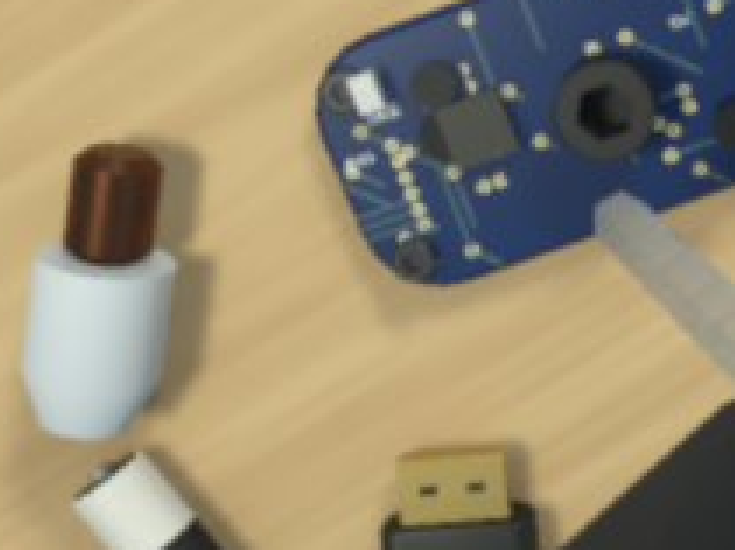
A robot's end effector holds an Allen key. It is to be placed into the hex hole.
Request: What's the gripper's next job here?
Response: Tilt the Allen key's rear end 16.0° left, pivoting on its tip. Turn it 5.6° clockwise, as seen from its rear end. Shift the Allen key 3.2 mm left and 7.5 mm up in the image. Then push it straight in.
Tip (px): (619, 219)
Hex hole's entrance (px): (604, 112)
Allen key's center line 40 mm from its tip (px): (715, 311)

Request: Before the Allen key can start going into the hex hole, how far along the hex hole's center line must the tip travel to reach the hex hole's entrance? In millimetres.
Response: Hard to tell from nearly end-on: probably 17 to 41 mm. A look from the side would settle it.
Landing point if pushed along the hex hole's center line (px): (632, 171)
